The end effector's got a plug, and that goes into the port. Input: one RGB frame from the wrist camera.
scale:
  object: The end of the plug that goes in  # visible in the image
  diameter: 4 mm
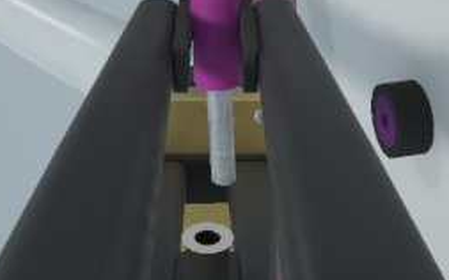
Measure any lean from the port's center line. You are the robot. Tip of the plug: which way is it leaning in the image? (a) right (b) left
a
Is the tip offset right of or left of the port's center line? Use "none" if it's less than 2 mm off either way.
right
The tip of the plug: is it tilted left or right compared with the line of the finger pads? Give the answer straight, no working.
right
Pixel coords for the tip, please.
(223, 181)
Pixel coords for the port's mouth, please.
(207, 237)
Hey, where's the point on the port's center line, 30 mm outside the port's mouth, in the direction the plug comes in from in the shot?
(207, 75)
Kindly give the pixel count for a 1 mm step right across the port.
5.9
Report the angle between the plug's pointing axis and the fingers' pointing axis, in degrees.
91°
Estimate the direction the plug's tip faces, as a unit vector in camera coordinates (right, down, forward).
[0.05, 0.95, 0.32]
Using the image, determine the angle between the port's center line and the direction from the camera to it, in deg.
55°
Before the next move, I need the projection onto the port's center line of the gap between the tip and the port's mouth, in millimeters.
11.2 mm
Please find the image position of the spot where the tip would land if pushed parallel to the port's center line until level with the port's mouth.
(223, 239)
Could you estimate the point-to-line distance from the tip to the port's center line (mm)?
2.7 mm
